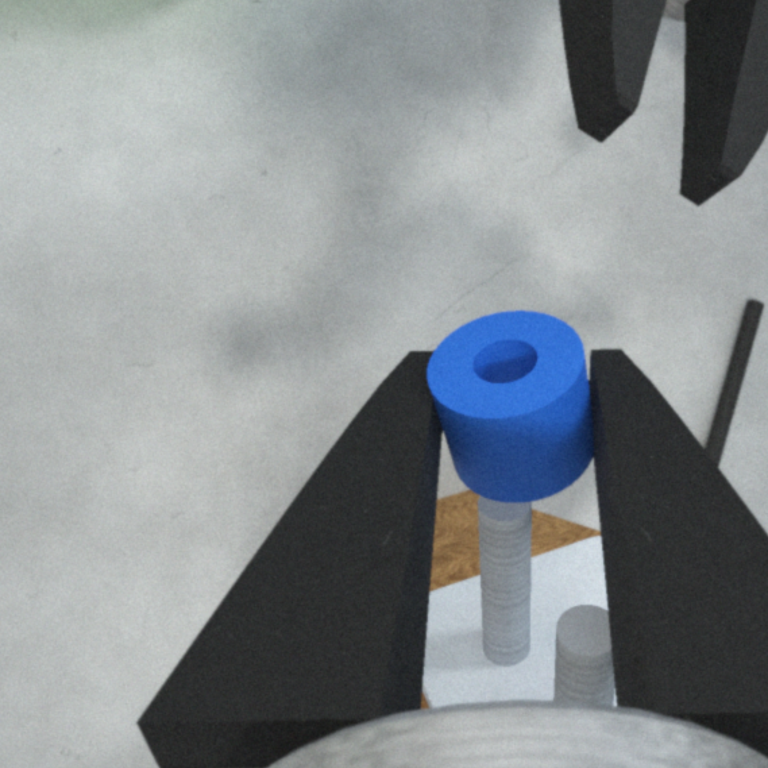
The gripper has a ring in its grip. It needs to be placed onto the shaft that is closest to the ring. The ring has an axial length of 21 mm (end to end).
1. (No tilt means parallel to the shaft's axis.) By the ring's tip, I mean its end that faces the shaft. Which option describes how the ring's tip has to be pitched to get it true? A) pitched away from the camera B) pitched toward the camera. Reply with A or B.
B
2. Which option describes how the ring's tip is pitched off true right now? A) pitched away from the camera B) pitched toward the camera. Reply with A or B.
A
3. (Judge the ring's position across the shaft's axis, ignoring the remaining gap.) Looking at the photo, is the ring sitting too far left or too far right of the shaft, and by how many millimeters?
Too far right, 3.6 mm
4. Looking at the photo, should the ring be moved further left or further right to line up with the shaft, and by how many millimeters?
Further left, 3.6 mm
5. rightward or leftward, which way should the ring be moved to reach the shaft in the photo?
leftward
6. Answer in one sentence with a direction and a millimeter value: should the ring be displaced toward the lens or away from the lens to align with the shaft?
It should be displaced 0.8 mm toward the lens.
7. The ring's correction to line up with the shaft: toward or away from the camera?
Toward
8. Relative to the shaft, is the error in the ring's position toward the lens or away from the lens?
Away from the lens
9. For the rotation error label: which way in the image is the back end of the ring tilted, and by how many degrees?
Left, 9°
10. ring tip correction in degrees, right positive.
-9
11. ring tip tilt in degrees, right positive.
9
